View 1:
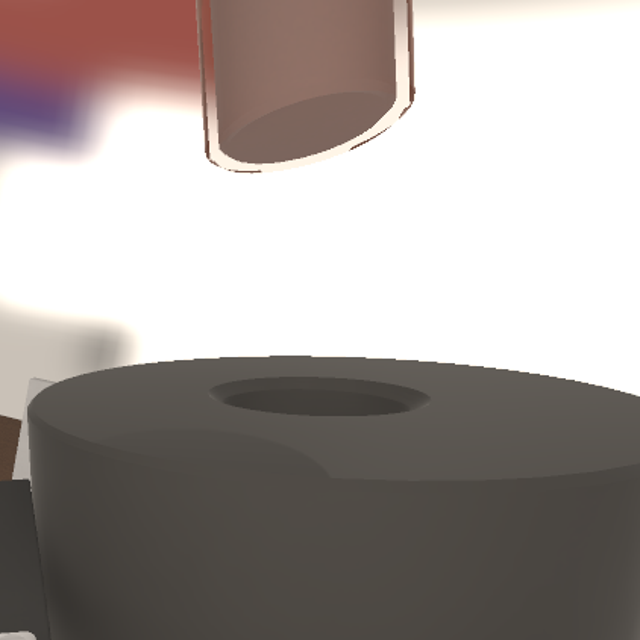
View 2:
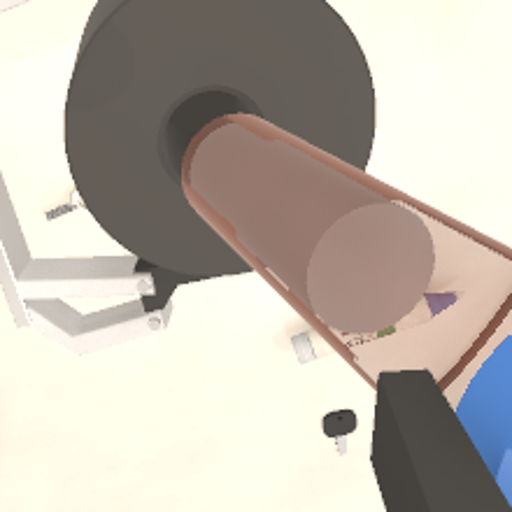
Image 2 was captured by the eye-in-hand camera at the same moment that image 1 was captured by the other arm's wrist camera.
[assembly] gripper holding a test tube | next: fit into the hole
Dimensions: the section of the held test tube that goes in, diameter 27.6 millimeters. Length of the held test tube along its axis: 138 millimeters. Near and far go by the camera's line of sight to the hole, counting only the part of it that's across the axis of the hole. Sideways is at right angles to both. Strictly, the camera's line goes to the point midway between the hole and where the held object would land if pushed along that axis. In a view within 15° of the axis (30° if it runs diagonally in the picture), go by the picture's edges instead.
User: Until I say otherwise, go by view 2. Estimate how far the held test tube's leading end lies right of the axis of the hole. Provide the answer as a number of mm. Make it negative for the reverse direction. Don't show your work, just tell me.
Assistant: 3
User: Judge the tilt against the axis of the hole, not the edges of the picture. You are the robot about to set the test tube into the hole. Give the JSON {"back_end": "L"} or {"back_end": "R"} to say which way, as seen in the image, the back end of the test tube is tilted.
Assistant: {"back_end": "R"}
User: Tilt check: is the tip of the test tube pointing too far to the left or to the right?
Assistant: left
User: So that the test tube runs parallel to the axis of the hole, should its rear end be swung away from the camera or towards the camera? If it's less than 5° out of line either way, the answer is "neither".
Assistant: neither
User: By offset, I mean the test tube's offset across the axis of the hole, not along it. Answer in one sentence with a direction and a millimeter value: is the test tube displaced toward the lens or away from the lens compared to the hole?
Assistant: It is displaced 3 mm toward the lens.
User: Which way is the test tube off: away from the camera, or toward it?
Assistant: toward
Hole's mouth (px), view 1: (311, 393)
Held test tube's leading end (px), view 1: (302, 138)
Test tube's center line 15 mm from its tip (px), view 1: (297, 30)
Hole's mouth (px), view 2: (212, 142)
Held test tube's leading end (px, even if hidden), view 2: (233, 169)
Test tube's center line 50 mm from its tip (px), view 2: (311, 227)
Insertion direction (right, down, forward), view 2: [-0.04, -0.49, 0.87]
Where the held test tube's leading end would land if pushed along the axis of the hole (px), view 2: (219, 128)
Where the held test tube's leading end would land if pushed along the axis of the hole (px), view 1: (282, 391)
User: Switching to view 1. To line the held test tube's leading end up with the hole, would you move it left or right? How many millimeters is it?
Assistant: Right, 4 mm
